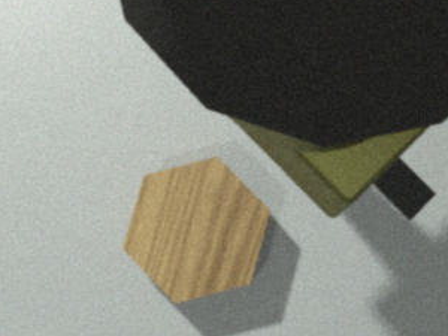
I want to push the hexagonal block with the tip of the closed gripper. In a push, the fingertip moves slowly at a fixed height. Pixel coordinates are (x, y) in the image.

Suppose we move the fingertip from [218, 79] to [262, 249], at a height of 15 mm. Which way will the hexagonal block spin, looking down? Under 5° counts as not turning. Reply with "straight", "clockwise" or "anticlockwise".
clockwise
